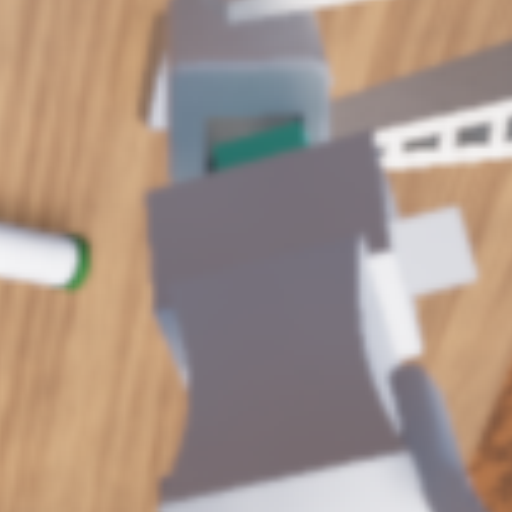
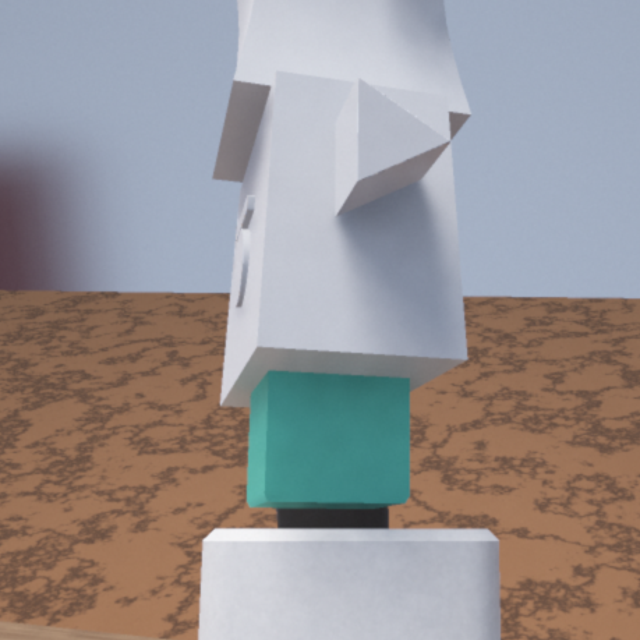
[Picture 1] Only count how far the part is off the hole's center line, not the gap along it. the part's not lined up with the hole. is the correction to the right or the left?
to the left
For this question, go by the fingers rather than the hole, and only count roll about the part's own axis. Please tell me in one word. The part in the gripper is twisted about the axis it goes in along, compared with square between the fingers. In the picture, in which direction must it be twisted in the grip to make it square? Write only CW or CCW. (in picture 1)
CCW
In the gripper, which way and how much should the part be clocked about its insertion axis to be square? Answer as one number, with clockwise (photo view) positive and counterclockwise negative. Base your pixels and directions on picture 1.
-15°
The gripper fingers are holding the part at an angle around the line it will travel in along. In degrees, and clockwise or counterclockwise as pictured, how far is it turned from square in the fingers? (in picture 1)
15 degrees, clockwise
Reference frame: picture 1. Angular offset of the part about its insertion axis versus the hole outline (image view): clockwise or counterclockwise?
counterclockwise
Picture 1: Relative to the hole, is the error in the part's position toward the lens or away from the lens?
Away from the lens
